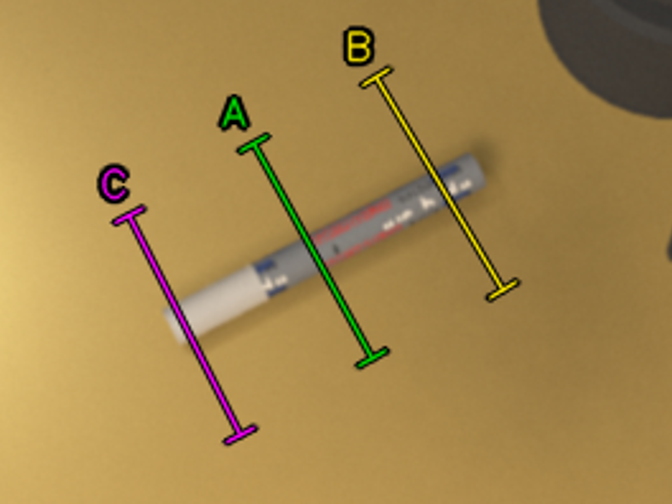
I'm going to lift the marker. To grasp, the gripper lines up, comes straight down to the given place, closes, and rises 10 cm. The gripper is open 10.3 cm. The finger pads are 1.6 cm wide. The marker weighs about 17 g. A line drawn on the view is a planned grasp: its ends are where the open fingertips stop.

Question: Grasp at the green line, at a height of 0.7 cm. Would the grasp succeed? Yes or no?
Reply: Yes
